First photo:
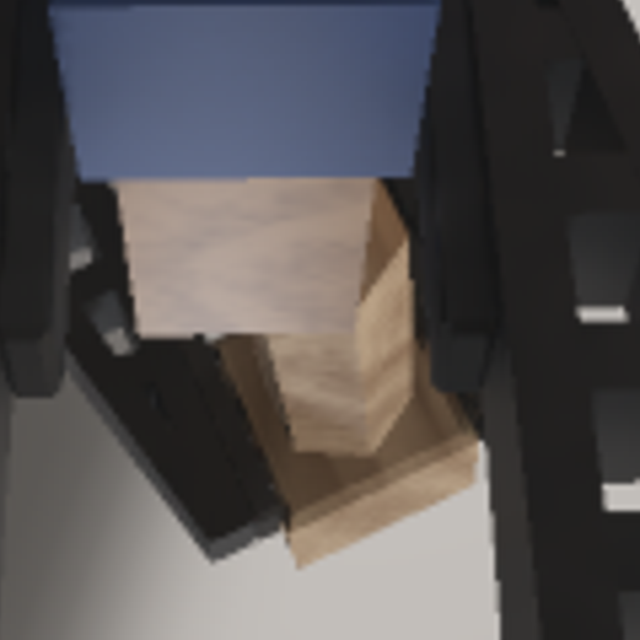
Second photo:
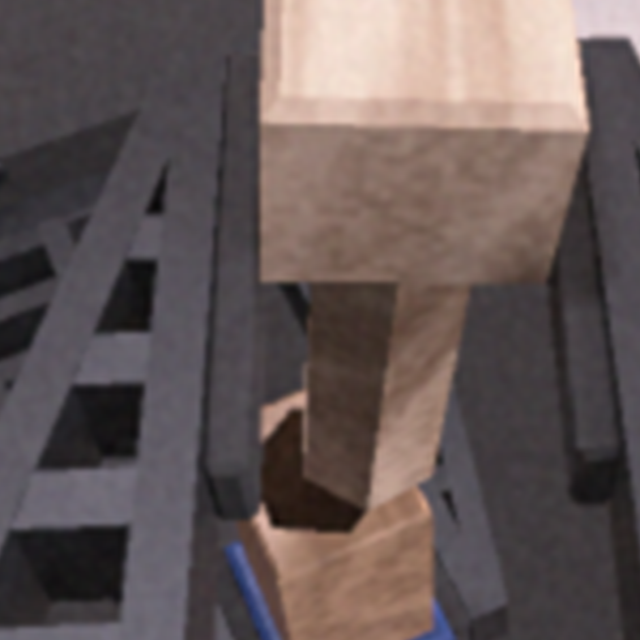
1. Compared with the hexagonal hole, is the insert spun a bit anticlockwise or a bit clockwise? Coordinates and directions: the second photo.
clockwise

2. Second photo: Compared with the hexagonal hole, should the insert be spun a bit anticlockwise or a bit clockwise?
anticlockwise

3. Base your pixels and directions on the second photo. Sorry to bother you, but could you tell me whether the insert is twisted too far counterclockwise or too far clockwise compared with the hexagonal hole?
Clockwise

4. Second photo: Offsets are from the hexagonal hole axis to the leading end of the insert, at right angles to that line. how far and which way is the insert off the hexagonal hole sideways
4.1 mm right

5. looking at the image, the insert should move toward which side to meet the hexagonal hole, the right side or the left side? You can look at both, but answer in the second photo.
the left side

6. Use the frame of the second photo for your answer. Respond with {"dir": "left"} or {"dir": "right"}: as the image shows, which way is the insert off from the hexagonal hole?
{"dir": "right"}

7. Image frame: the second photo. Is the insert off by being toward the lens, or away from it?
Away from the lens, 1.5 mm.

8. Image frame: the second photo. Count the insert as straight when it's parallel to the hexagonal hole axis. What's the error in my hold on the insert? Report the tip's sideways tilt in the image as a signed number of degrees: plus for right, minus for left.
-5°
